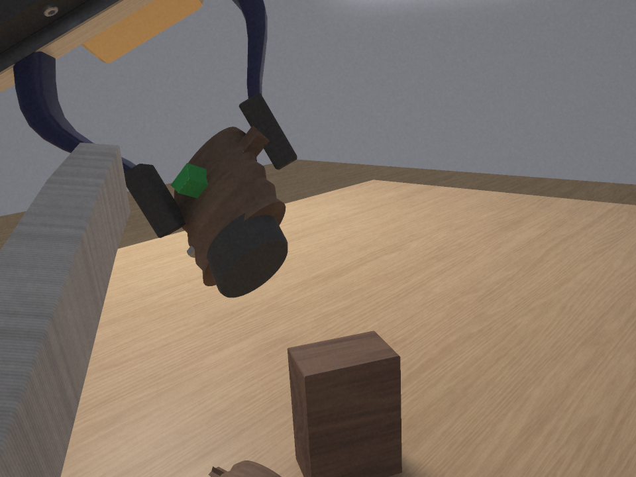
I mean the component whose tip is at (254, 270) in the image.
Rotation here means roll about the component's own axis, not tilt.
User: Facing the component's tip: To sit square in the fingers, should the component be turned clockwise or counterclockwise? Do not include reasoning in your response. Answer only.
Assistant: Clockwise
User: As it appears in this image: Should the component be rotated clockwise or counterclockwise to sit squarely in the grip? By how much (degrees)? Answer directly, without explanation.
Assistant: 27.4° clockwise
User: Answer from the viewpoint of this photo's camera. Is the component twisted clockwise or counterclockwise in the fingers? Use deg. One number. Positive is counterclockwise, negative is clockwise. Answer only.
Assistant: +27.4
